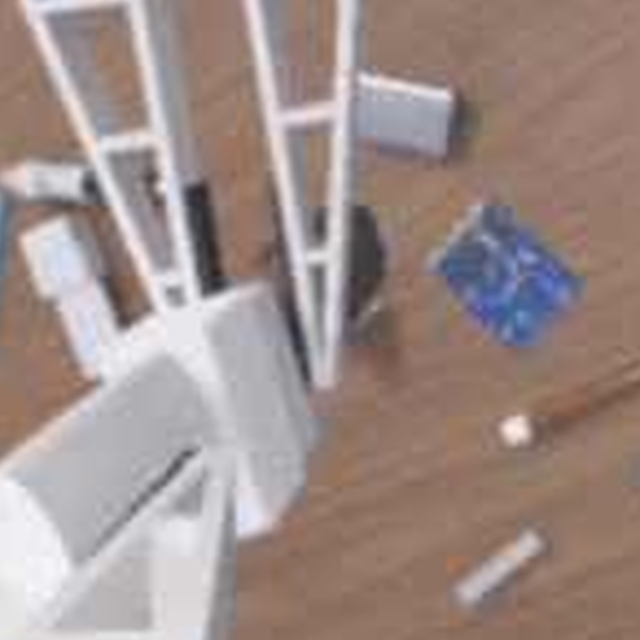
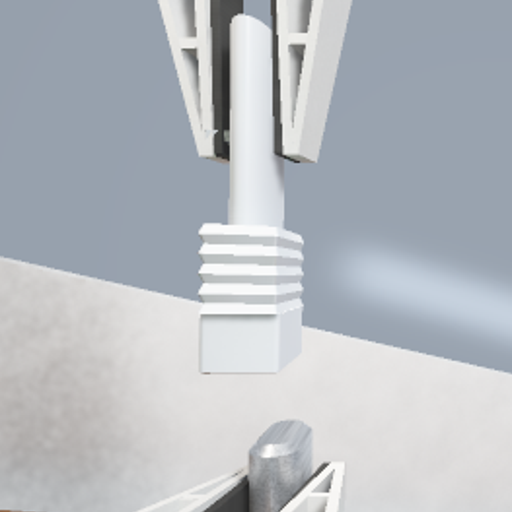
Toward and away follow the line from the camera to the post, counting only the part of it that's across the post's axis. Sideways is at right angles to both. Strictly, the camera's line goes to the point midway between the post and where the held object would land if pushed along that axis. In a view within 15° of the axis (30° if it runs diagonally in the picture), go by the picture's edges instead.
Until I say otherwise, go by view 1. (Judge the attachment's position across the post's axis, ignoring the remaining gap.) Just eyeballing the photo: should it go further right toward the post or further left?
It should go further left.
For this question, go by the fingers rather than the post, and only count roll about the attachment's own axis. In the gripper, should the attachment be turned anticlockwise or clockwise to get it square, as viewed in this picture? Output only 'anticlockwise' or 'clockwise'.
clockwise
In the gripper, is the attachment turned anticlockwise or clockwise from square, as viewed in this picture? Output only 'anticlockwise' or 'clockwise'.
anticlockwise
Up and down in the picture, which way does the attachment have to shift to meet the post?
Down
